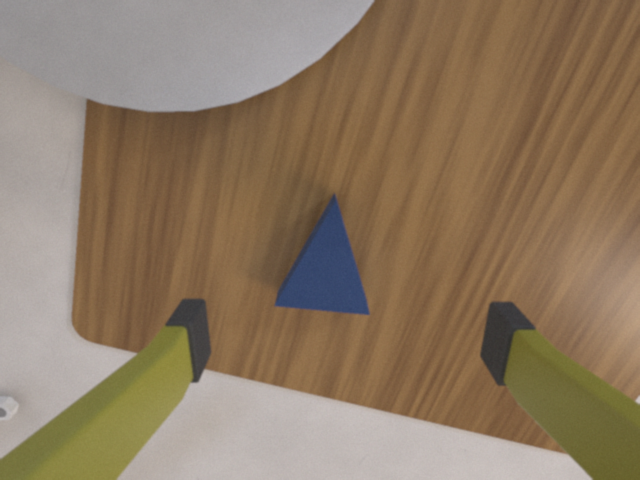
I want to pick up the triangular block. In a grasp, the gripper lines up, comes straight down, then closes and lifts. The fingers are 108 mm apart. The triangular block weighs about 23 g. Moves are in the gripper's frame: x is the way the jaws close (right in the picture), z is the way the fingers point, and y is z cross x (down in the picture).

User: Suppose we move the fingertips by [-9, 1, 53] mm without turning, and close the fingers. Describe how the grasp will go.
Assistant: It's held firmly, and lifts cleanly.
